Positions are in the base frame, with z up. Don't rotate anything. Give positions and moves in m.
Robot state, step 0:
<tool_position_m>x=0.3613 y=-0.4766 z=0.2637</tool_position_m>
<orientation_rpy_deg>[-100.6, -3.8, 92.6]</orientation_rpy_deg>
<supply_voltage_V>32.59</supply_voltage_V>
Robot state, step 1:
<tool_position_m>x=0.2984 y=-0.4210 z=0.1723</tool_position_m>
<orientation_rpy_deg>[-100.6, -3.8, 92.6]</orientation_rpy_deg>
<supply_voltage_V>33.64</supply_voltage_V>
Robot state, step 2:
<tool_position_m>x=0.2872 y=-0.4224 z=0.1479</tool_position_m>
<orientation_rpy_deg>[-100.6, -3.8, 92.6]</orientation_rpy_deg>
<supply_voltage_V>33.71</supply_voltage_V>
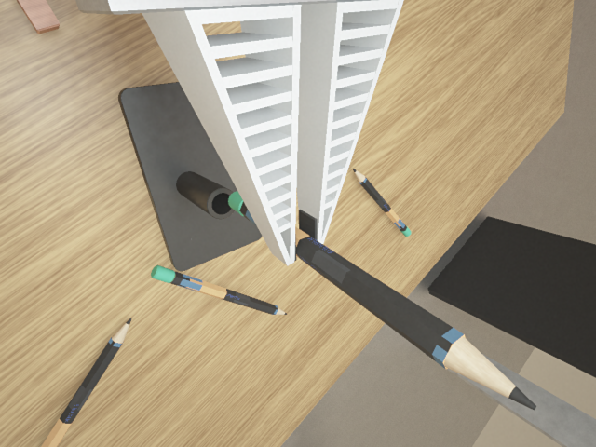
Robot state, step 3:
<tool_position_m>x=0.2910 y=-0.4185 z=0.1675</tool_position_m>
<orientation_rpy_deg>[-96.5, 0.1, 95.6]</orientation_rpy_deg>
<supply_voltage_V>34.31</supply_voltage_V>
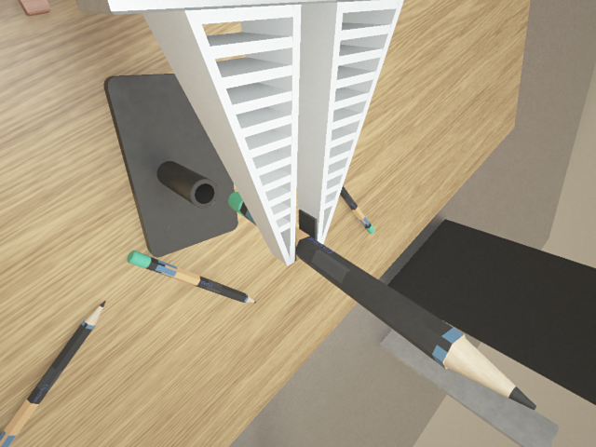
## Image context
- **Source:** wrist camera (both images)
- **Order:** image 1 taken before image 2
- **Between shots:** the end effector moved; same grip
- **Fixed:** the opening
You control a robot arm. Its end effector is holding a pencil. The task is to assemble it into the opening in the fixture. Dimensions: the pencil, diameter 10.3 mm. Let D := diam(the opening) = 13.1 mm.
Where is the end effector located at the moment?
x=0.2910 y=-0.4185 z=0.1675

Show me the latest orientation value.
[-96.5, 0.1, 95.6]

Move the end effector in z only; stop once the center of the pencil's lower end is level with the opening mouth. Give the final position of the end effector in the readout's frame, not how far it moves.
x=0.2910 y=-0.4185 z=0.1338
